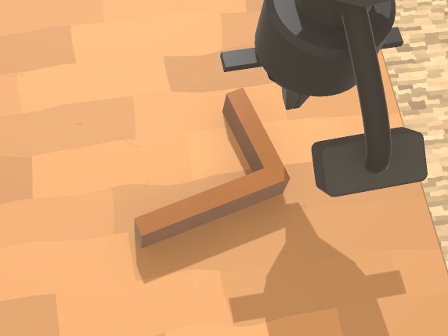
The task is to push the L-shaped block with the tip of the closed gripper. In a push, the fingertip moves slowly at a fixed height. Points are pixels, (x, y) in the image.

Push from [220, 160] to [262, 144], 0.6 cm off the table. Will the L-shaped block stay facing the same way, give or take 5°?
No
